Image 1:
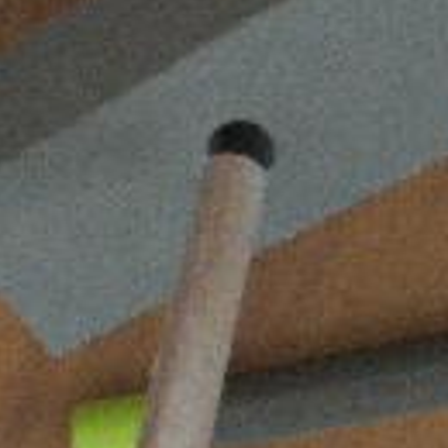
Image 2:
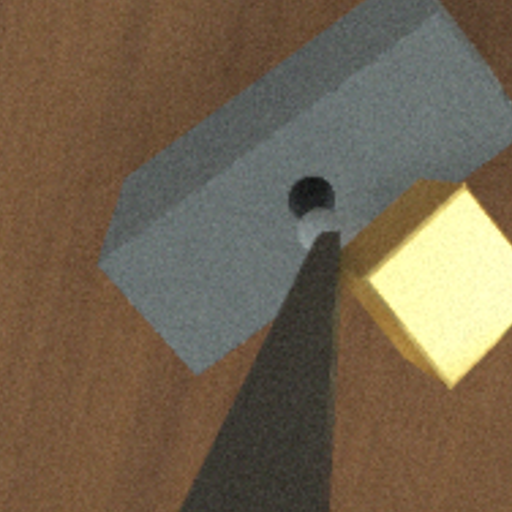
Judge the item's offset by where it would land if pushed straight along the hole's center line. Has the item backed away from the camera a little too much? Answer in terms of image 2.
Yes
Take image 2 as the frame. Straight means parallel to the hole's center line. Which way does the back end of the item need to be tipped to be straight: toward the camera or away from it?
The back end needs to be tipped away from the camera.
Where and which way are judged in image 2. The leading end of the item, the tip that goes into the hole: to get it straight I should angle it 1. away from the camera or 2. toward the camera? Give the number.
2
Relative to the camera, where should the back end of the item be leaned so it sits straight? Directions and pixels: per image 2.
Away from the camera
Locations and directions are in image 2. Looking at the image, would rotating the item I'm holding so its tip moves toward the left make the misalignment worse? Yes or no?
Yes
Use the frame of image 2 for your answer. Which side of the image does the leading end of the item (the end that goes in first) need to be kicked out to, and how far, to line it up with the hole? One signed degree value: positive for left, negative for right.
-10°
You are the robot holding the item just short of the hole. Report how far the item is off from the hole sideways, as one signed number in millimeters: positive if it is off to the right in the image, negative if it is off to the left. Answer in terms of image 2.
+1 mm
